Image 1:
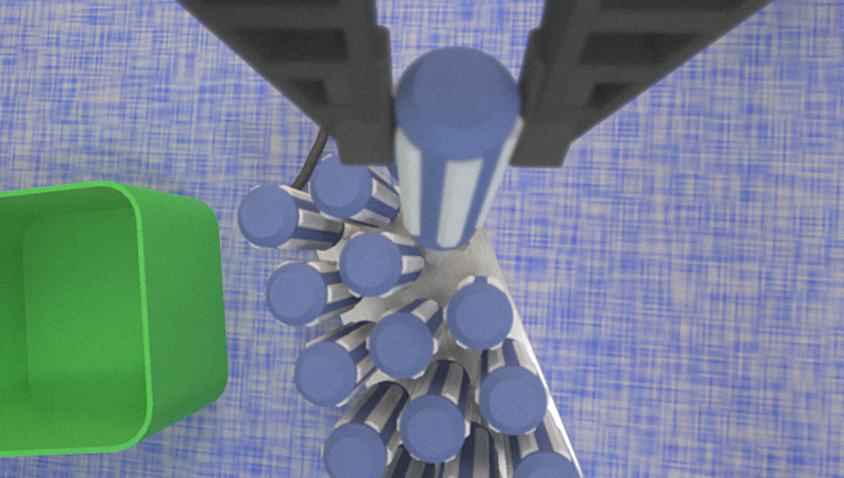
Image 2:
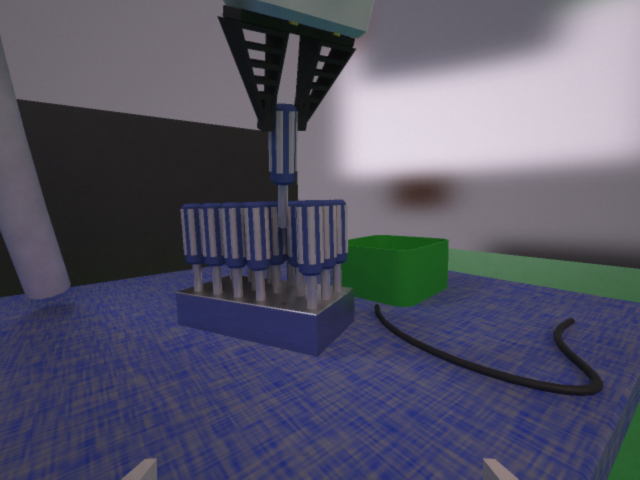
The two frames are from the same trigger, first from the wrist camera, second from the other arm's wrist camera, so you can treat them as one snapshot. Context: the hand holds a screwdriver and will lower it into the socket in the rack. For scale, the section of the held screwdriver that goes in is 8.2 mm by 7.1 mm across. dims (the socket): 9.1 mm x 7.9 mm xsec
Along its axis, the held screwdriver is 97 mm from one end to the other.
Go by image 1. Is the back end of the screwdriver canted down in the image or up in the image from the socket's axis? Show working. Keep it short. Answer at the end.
Leading end at (436, 255)
50 mm back along its center line: (443, 201)
If it were straight, that would be at (416, 254)
The difference has a component of 53.0 px up in the image
At about 4.16 px/mm, that's 53.0 / 4.16 = 12.7 mm
Its back end leans asin(12.7 / 50) = 15° that way, so its leading end points down in the image
=> Up

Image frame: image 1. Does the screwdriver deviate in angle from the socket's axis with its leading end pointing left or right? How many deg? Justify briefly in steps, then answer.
Leading end at (436, 255)
50 mm back along its center line: (443, 201)
If it were straight, that would be at (416, 254)
The difference has a component of 26.5 px right
At about 4.14 px/mm, that's 26.5 / 4.14 = 6.4 mm
Its back end leans asin(6.4 / 50) = 7° that way, so its leading end points left
=> Left, 7°

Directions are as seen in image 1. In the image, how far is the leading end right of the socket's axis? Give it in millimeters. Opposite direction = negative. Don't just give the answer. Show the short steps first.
Leading end at (436, 255), socket at (460, 242)
Gap along the axis ≈ 64.9 mm
Pushed straight in, it lands at (449, 255)
Its miss has a component of 11.0 px left
Scale that way ≈ 2.14 px/mm
Offset = 11.0 / 2.14 = 5.1 mm
=> -5.1

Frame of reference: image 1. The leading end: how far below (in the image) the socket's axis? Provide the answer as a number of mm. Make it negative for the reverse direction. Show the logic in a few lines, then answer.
Leading end at (436, 255), socket at (460, 242)
Gap along the axis ≈ 64.9 mm
Pushed straight in, it lands at (449, 255)
Its miss has a component of 13.4 px down in the image
Scale that way ≈ 2.14 px/mm
Offset = 13.4 / 2.14 = 6.3 mm
=> 6.3

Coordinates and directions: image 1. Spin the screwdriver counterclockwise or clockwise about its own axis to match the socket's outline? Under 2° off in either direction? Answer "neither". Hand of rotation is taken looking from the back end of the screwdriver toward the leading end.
Counterclockwise
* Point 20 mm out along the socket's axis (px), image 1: (458, 241)
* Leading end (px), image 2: (283, 227)
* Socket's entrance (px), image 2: (285, 303)
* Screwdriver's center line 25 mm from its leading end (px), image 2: (283, 198)
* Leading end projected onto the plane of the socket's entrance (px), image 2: (286, 300)

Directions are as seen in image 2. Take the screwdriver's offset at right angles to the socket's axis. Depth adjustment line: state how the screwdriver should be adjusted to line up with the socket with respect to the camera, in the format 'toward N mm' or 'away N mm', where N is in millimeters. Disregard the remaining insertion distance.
toward 8.1 mm

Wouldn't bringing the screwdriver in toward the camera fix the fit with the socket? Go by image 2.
Yes
